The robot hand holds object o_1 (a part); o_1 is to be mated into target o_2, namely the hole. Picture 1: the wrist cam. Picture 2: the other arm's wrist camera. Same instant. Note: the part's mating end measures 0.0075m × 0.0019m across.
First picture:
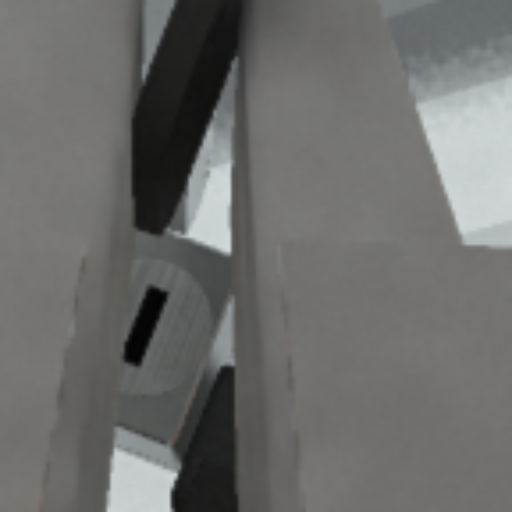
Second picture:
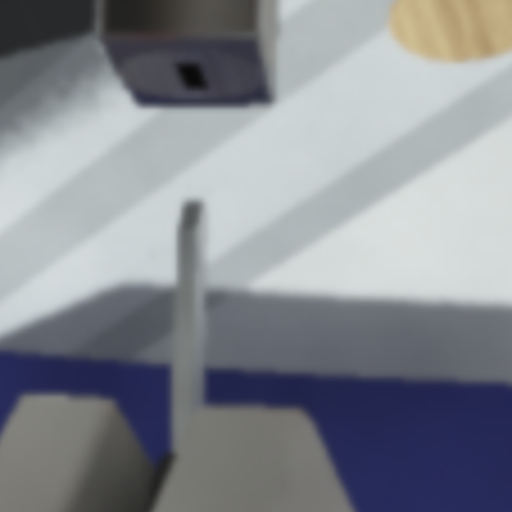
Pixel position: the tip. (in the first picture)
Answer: [189, 205]

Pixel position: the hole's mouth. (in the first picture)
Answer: [144, 325]

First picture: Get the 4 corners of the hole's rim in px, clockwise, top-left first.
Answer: [148, 284], [169, 292], [139, 368], [118, 359]

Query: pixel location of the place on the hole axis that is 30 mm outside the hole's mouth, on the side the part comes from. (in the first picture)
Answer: [119, 263]

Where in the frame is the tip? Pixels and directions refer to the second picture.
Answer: [195, 202]

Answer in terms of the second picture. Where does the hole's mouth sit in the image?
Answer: [192, 76]

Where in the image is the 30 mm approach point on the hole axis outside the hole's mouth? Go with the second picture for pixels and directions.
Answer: [185, 413]

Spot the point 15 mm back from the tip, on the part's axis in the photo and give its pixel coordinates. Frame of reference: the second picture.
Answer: [190, 357]

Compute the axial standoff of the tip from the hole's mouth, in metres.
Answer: 0.0092

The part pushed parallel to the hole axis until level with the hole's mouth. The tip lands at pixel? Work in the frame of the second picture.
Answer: [197, 111]

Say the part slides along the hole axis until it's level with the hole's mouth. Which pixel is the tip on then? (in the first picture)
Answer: [193, 226]

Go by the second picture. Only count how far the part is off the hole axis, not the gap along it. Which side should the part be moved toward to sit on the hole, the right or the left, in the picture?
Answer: left

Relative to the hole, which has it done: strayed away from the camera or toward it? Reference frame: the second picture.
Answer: away

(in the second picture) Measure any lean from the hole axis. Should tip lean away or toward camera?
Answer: away

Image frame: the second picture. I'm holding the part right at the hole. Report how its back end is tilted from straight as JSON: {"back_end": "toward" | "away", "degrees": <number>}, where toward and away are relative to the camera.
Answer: {"back_end": "away", "degrees": 5}

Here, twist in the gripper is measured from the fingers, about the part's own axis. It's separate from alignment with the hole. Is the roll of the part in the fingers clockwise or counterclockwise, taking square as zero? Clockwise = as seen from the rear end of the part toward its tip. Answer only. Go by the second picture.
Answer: clockwise

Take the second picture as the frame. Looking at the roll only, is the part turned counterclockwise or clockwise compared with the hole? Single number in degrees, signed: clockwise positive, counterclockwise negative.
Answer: -2

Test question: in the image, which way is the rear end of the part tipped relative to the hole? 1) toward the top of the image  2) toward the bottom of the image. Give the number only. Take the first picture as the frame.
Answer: 1
